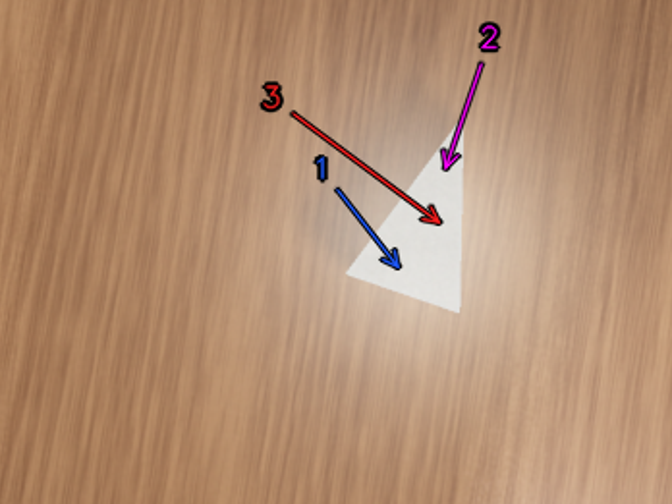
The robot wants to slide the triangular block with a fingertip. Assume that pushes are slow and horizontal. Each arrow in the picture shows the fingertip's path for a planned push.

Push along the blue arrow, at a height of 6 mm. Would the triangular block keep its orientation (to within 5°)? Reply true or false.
false

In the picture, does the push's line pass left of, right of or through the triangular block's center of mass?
Left of it

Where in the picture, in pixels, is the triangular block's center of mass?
(422, 234)

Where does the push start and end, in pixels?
From (337, 189) to (397, 266)
